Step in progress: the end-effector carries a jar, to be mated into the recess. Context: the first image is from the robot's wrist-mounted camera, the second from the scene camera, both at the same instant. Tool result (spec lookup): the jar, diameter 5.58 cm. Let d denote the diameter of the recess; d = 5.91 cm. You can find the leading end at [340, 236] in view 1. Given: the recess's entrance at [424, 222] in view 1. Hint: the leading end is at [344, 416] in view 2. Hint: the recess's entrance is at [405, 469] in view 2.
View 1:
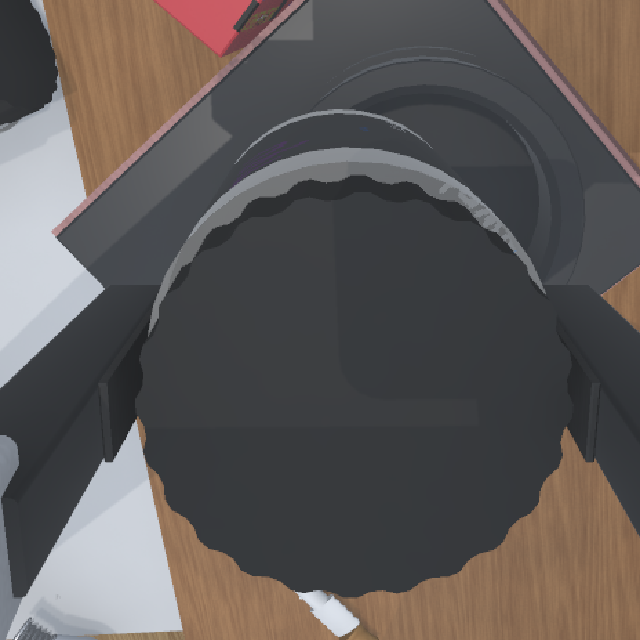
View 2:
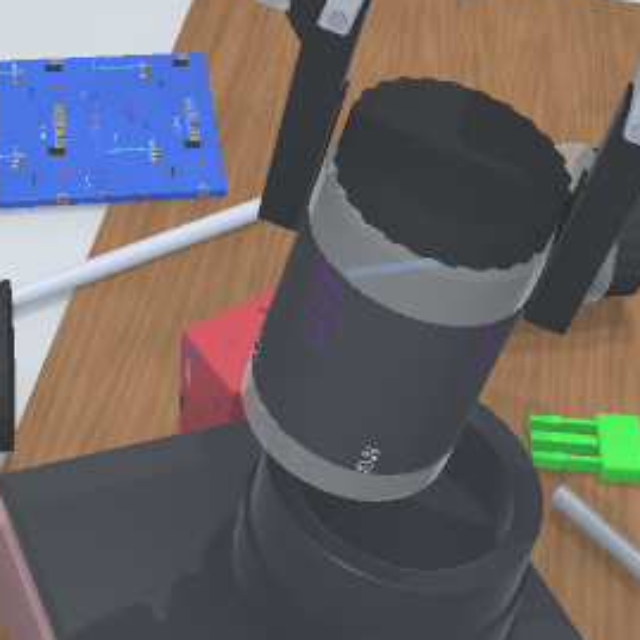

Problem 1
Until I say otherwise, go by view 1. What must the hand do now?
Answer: Tilt the jar's back end 5° left, pivoting on its leading end. Shift the jar 19 mm right. Then slide it straight in.
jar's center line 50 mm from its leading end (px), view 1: [346, 306]
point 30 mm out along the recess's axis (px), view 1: [428, 256]
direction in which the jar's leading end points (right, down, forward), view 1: [-0.03, -0.27, 0.96]
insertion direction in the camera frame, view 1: [0.06, -0.27, 0.96]
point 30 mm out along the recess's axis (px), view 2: [432, 387]
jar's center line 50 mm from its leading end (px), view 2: [405, 276]
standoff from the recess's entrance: 11 mm
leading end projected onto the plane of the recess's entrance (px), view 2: [335, 446]
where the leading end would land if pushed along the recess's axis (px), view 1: [343, 224]
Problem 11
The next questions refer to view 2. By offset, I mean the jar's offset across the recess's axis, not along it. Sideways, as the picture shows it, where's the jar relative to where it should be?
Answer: Too far left
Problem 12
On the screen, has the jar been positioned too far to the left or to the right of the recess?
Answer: It has been positioned too far to the left.
